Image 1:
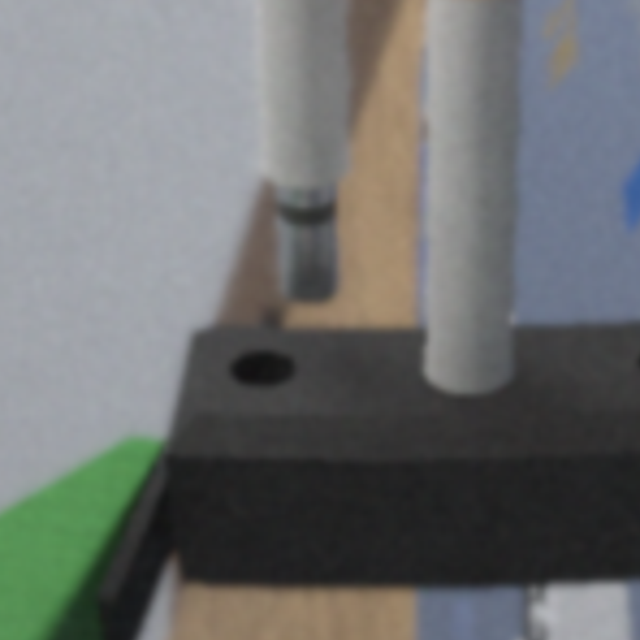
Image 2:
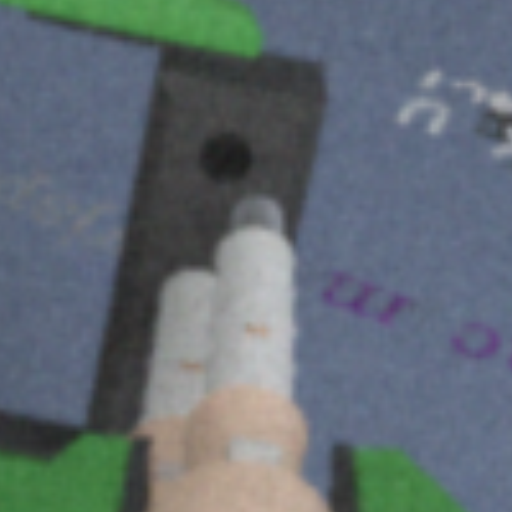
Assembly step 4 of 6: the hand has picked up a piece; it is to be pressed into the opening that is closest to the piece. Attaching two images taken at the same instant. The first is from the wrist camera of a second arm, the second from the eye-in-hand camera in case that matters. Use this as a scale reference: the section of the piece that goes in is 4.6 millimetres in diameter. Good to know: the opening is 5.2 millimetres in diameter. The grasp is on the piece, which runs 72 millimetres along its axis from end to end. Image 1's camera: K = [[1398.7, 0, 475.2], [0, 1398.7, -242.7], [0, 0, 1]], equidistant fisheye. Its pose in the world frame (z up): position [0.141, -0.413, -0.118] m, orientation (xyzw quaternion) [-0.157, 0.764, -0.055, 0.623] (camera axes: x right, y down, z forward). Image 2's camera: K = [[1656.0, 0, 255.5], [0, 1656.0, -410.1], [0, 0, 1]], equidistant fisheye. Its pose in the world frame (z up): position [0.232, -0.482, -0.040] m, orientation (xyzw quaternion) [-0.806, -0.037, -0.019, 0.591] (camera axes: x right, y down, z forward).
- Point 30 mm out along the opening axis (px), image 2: [215, 283]
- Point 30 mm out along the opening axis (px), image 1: [245, 7]
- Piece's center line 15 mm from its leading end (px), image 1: [304, 118]
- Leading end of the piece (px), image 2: [257, 217]
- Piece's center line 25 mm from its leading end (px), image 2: [251, 329]
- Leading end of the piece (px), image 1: [310, 290]
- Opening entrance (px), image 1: [263, 368]
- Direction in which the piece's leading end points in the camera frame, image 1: [-0.01, 0.98, 0.18]
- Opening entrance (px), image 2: [226, 157]
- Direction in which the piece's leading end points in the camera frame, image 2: [0.02, 0.00, 1.00]
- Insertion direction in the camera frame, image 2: [0.01, 0.00, 1.00]
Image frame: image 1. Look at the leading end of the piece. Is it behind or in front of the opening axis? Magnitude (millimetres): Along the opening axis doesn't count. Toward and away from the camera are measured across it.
Behind, 3.5 mm
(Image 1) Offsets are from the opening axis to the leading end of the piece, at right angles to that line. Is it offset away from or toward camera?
Away
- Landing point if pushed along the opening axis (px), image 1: [312, 342]
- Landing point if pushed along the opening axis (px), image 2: [257, 199]
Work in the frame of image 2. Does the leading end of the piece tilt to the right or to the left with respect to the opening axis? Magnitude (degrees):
0°
